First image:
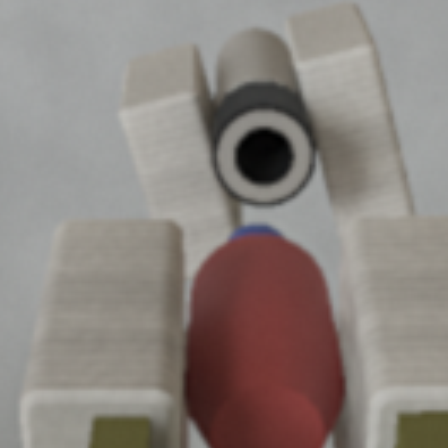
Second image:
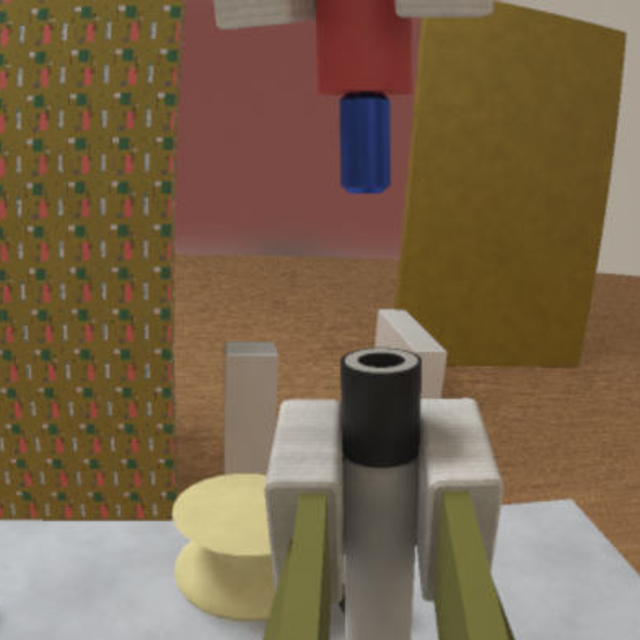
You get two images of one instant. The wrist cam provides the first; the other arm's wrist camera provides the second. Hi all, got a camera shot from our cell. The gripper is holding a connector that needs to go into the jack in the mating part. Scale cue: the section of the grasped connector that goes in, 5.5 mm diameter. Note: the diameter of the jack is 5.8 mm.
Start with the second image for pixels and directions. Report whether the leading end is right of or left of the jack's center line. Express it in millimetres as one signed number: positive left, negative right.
2

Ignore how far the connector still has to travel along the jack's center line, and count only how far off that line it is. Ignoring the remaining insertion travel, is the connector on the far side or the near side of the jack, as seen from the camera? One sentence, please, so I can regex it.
It is on the near side.

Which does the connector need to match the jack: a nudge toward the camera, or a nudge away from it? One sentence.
It needs a nudge away from the camera.
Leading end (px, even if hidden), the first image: x=256, y=253
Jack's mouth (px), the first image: x=264, y=156
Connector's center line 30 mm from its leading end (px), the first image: x=265, y=410
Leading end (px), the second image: x=365, y=192
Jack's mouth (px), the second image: x=381, y=360
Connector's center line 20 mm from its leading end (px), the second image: x=363, y=12
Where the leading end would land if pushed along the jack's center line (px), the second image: x=367, y=367
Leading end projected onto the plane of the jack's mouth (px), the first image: x=252, y=185
